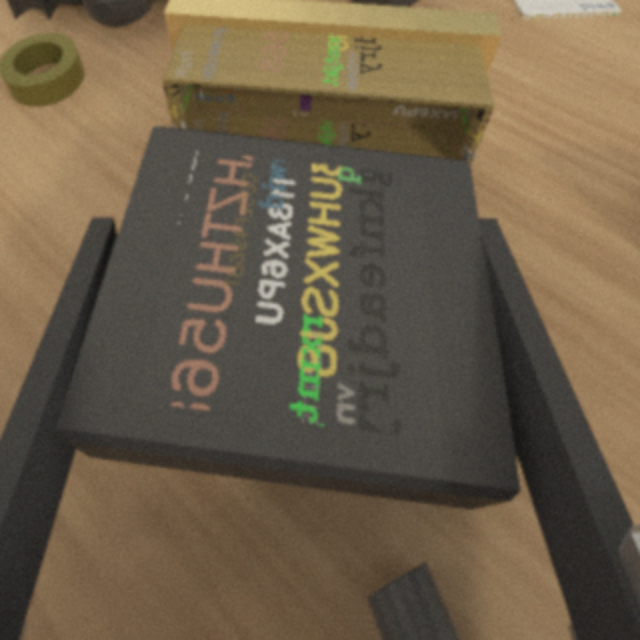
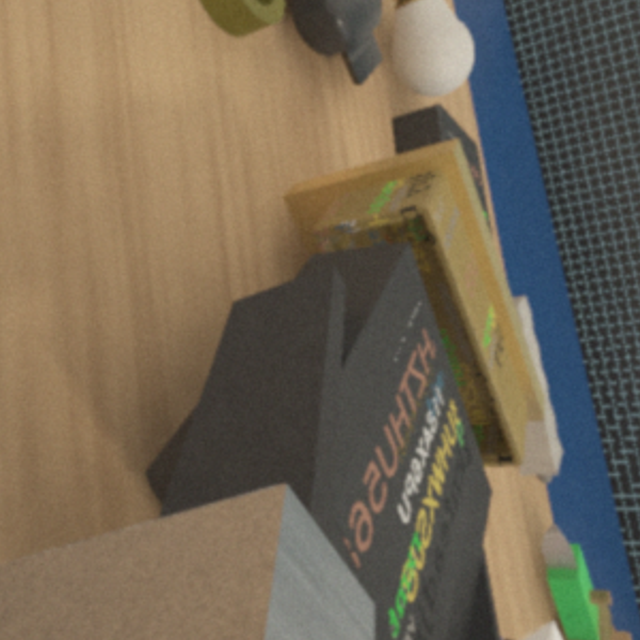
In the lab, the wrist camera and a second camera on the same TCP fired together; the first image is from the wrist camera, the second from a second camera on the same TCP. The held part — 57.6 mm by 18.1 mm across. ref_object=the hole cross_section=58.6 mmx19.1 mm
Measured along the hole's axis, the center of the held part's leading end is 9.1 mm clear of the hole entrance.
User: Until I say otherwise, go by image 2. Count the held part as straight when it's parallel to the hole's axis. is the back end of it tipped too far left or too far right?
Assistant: left
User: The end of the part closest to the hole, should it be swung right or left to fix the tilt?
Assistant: It should be swung left.
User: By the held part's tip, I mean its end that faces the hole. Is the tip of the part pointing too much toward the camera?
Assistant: Yes
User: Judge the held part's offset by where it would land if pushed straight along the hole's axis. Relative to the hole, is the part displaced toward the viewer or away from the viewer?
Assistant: Toward the viewer
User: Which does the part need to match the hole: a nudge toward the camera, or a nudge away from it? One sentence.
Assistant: It needs a nudge away from the camera.
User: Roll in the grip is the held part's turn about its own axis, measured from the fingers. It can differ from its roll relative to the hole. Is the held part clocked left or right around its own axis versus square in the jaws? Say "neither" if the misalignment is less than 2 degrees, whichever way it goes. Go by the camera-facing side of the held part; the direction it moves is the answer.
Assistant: right
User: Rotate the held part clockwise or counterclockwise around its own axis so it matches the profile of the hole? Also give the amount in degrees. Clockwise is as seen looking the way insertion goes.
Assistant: counterclockwise, 3.1 degrees
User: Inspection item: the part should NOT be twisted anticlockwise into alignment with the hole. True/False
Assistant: False
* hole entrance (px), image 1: (321, 130)
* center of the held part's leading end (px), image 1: (306, 165)
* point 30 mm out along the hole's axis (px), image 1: (311, 273)
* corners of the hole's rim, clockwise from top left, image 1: (176, 87), (478, 112), (456, 169), (187, 145)
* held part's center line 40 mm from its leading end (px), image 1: (286, 407)
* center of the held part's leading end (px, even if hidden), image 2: (410, 376)
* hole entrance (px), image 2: (422, 355)
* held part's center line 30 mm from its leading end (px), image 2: (355, 519)
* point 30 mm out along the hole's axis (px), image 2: (385, 479)
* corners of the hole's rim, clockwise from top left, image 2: (325, 240), (418, 220), (509, 458), (425, 461)
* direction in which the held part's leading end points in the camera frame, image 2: [0.33, -0.48, 0.81]
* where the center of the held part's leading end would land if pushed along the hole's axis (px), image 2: (419, 345)
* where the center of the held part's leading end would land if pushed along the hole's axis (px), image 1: (309, 128)
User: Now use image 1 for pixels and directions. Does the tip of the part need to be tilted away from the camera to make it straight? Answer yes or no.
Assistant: yes
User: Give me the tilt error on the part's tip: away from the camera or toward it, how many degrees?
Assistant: Toward the camera, 3.1°
